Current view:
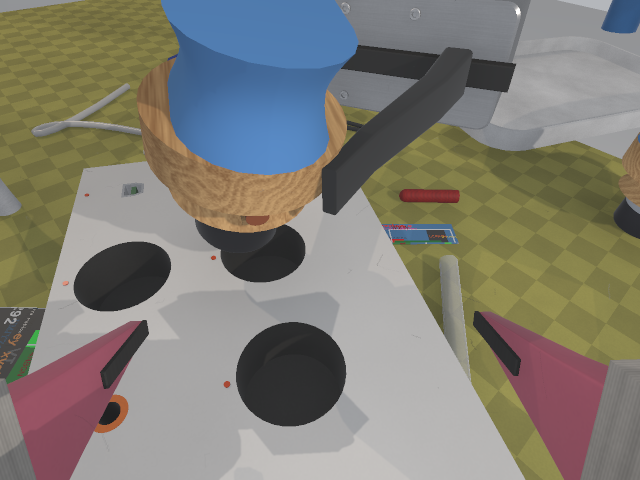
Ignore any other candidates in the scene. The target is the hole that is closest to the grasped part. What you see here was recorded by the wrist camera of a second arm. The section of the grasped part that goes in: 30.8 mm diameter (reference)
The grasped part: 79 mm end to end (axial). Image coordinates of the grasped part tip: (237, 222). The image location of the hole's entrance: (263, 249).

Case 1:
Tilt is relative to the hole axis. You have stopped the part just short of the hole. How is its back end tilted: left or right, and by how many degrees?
Right, 10°

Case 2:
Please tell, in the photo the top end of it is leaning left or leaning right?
right

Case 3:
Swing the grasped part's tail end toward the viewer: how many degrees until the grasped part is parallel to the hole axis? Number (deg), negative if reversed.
-8

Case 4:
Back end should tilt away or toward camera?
away

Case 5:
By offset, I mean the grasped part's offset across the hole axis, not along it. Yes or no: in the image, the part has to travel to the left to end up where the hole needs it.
No

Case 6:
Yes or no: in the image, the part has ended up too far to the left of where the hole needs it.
Yes
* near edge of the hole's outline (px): (268, 281)
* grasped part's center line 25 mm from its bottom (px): (241, 174)
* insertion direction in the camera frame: [-0.03, 0.71, 0.71]
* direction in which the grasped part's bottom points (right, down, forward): [-0.23, 0.62, 0.75]
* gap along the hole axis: 16 mm
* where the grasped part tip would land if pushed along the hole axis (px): (241, 250)
